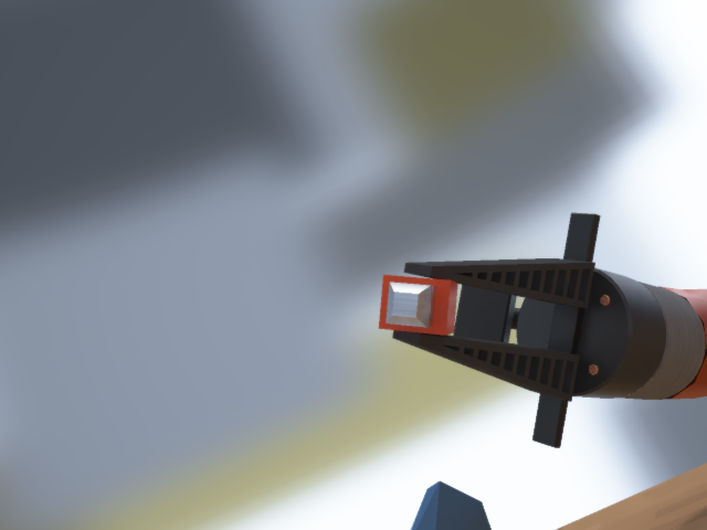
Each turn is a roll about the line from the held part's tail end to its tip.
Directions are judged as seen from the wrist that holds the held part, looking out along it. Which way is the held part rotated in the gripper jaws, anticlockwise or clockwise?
Clockwise
